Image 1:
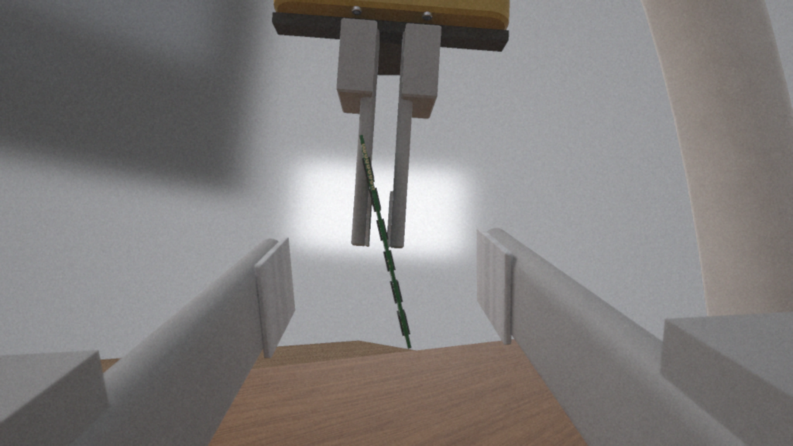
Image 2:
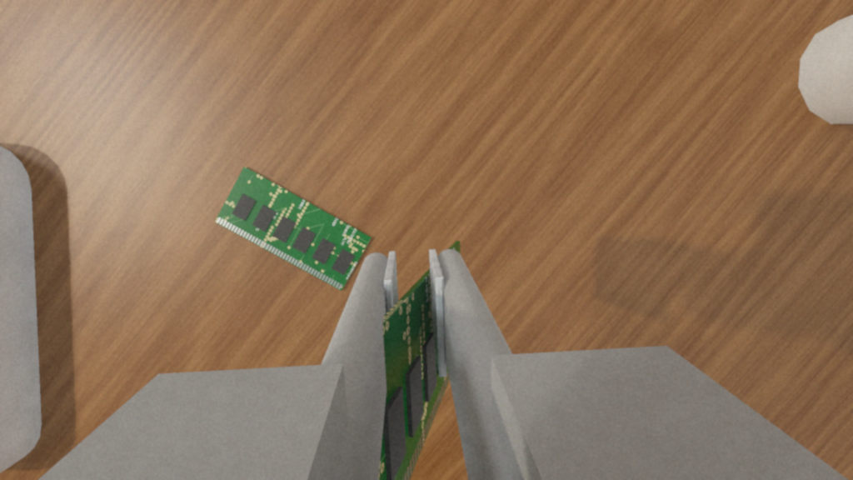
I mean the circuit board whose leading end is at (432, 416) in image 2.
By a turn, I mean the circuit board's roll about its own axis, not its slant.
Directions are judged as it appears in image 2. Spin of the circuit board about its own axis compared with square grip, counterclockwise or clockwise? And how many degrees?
Clockwise, 16°

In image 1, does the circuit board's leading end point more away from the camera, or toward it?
Toward

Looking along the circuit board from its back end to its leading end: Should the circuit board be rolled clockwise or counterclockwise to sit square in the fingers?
Counterclockwise
